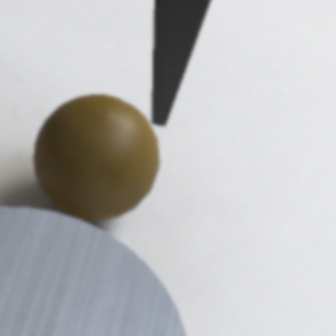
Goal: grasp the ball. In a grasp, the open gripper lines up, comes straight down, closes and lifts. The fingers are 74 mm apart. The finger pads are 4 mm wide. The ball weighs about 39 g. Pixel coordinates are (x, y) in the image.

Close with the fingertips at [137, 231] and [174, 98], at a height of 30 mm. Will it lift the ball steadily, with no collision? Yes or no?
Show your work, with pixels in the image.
Way in: clear.
The fingers overlap it by 7 mm from their tips.
They only catch its edge, so the first finger pushes it aside.
Answer: No
